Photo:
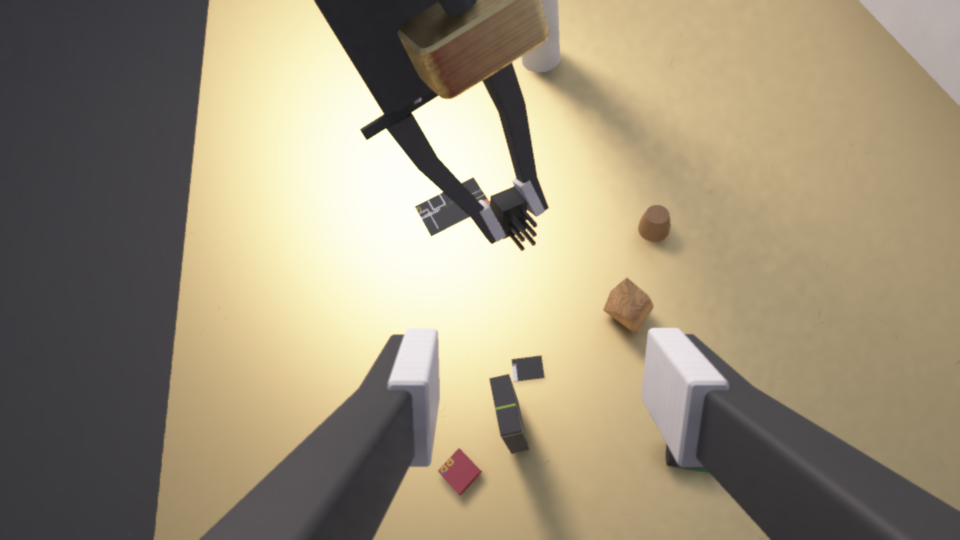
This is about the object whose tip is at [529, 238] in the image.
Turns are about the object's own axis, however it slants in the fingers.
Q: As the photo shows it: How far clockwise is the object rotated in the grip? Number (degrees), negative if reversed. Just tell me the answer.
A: +16

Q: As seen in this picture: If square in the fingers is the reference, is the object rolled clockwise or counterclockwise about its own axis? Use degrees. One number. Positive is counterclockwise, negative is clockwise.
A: -16

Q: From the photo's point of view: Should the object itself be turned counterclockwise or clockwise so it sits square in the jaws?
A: Counterclockwise

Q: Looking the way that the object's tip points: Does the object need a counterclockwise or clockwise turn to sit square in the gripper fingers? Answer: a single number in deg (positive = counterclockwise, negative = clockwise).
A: -16
